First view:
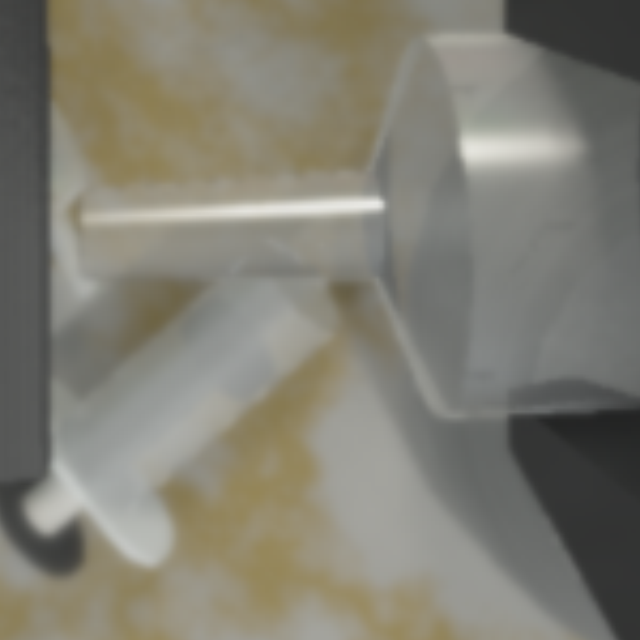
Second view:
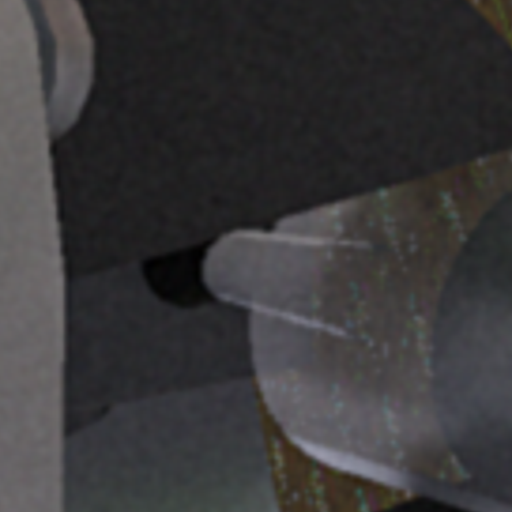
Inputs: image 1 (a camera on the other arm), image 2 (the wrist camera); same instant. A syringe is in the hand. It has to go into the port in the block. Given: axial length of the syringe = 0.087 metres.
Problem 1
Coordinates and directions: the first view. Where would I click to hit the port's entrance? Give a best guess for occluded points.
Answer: (46, 223)

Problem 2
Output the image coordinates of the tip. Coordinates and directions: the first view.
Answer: (79, 234)

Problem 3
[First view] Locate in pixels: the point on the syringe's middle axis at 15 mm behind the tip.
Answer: (356, 224)

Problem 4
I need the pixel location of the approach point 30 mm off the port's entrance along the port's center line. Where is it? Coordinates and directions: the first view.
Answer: (602, 203)

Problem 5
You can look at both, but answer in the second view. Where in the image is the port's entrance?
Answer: (196, 249)

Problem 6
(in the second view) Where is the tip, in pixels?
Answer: (236, 265)

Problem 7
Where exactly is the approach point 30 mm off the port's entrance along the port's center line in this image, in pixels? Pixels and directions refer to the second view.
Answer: (474, 303)

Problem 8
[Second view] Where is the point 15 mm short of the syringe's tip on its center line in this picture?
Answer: (366, 291)

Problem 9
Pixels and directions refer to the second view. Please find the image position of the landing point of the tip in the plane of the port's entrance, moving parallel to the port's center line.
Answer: (222, 262)

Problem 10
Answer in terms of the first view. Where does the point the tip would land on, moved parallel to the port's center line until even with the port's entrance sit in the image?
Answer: (45, 236)

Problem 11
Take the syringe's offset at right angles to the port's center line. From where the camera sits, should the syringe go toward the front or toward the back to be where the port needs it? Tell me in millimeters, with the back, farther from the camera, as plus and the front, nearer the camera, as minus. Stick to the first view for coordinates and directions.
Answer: -2.1 mm

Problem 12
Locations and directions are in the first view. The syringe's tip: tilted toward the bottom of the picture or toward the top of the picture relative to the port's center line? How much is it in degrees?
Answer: 0°
